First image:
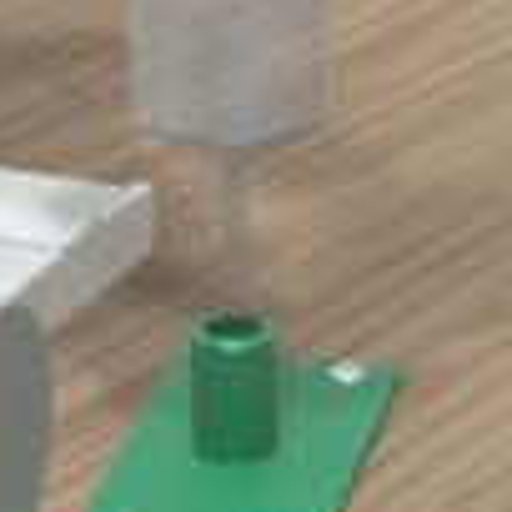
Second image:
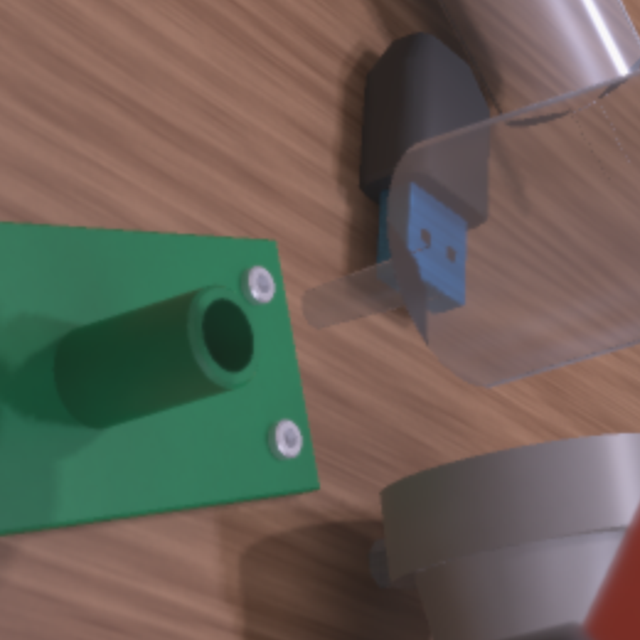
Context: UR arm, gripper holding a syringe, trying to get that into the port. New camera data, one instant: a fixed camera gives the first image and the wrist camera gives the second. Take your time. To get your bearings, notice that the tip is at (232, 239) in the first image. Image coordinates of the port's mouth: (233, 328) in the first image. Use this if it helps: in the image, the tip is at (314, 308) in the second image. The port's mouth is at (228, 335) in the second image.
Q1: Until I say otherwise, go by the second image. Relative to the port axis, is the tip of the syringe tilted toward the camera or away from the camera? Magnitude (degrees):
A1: 0°

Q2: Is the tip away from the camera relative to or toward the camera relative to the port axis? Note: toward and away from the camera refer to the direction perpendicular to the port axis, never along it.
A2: Toward

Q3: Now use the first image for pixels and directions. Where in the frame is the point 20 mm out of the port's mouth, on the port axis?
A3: (231, 164)

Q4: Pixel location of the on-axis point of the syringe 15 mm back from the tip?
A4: (231, 115)

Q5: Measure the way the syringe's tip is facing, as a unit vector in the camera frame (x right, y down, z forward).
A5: [0.06, 0.93, 0.36]

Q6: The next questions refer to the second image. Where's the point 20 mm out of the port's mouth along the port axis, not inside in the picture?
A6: (418, 276)

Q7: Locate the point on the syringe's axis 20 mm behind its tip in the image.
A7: (511, 247)

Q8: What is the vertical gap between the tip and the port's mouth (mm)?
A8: 10.2

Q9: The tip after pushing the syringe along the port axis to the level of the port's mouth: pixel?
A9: (217, 338)

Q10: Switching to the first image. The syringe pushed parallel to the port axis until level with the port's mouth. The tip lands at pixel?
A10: (233, 322)

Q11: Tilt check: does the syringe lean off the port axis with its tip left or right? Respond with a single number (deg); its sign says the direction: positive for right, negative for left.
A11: 0
